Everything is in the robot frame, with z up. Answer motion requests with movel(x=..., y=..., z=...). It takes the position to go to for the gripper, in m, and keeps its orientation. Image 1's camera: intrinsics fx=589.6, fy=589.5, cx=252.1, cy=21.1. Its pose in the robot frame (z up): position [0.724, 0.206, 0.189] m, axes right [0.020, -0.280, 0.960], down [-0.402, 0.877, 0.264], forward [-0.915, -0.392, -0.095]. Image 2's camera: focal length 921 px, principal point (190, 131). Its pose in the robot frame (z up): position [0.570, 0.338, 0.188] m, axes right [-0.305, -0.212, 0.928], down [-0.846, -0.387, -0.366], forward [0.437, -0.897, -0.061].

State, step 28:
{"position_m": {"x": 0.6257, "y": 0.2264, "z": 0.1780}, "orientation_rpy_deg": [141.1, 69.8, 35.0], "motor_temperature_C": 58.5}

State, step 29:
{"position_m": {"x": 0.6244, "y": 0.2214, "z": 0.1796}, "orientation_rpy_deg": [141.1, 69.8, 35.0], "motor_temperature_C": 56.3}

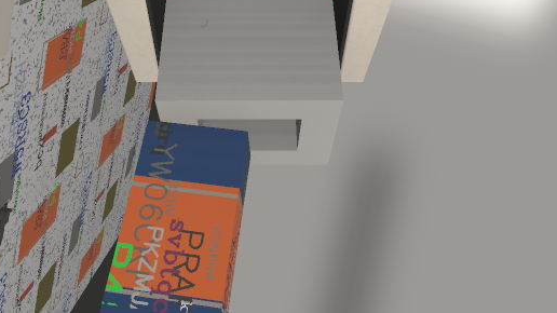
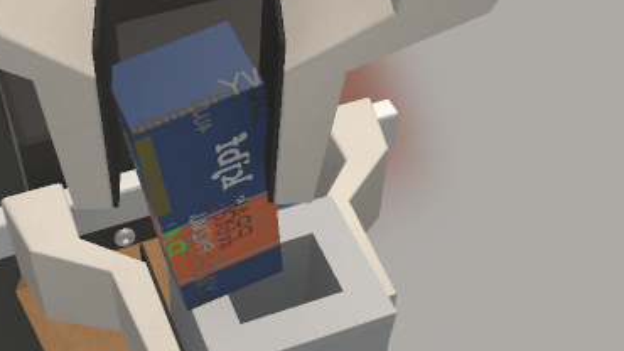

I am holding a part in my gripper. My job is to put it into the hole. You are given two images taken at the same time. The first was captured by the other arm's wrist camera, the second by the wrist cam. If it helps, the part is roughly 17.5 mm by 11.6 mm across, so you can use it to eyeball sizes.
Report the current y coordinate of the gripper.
0.2214
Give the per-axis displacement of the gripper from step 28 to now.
{"x": -0.0013, "y": -0.0050, "z": 0.0016}
